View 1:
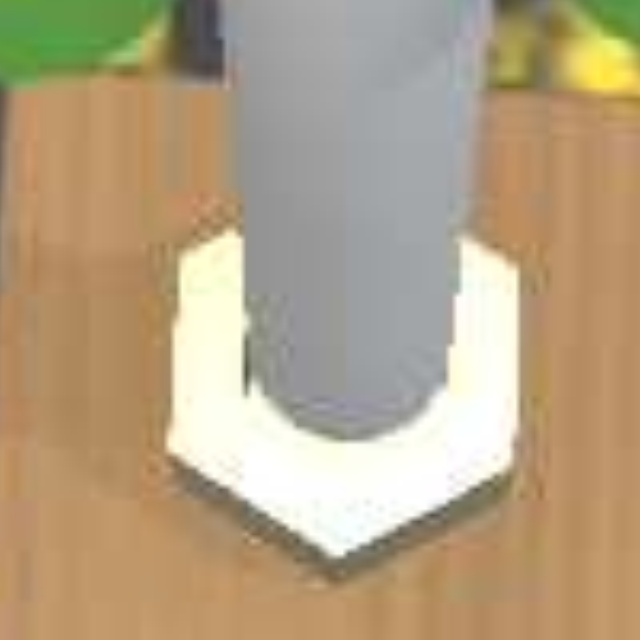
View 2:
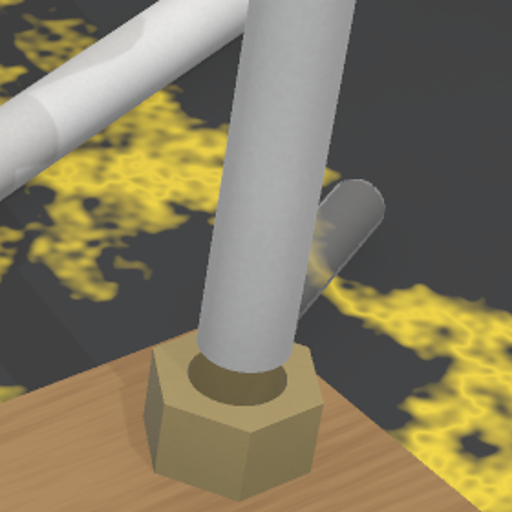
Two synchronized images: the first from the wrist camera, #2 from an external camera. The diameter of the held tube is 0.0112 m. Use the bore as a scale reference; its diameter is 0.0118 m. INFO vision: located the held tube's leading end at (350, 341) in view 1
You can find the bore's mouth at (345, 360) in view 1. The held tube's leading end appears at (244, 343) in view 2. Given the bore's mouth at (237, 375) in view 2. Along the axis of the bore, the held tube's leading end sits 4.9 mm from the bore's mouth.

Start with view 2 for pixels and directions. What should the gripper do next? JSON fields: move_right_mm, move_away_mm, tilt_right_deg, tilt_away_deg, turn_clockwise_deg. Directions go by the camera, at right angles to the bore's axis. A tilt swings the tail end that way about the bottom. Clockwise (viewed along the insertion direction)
{"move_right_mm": -0.2, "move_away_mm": 0.2, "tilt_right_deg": 0, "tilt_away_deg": 0, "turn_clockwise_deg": 0}

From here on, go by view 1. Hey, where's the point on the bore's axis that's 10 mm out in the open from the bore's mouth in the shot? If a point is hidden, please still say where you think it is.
(345, 322)

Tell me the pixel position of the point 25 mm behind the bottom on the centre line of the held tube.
(351, 238)

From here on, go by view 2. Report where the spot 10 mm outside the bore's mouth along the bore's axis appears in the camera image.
(248, 307)

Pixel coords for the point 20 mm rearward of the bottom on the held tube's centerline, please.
(268, 202)

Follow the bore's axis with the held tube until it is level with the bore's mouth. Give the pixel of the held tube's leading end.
(238, 376)

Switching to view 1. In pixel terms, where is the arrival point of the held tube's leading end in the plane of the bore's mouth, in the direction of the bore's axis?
(350, 360)
